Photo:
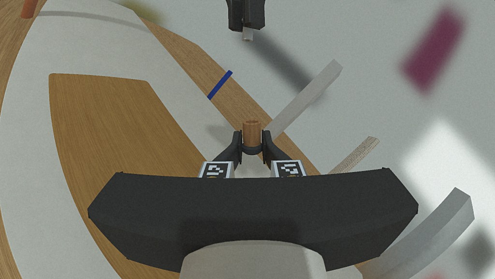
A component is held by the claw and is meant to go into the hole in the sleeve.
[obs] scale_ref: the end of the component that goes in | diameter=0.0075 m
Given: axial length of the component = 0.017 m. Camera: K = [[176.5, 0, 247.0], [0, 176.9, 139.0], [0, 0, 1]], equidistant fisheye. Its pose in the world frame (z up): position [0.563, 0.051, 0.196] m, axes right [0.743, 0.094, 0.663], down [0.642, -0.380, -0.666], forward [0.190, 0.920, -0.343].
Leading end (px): (247, 40)
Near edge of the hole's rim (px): (251, 123)
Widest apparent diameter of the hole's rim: 12 px
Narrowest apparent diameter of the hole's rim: 3 px
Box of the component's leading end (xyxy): [241, 39, 252, 41]
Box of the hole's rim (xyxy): [245, 119, 257, 123]
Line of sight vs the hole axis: 74°
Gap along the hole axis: 58.3 mm
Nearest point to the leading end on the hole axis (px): (249, 39)
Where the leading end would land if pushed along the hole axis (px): (249, 119)
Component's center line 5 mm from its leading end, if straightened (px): (246, 33)
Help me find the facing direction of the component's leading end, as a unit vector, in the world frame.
[0.61, -0.11, -0.78]
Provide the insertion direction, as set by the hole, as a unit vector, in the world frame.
[0.69, 0.00, -0.73]
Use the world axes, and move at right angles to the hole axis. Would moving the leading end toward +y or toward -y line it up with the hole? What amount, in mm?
Hard to tell from this view: probably between 13.0 mm -y and 2.0 mm -y. I'd look again from closer, or from another side.
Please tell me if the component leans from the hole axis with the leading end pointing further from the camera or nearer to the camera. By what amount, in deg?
Nearer, 6°
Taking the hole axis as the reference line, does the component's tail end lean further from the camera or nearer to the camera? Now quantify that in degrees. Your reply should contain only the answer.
Further, 6°
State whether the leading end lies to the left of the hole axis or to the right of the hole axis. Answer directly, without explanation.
Left
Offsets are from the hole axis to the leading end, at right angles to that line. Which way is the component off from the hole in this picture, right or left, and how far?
Left, 1.8 mm
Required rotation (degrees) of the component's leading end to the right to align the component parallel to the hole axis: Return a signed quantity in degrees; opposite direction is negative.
6
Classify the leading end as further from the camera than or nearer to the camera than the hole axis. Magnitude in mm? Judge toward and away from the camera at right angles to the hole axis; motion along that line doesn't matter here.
Unclear from this view: somewhere between 0.0 mm and 11.0 mm further. I'd look again from closer, or from another side.
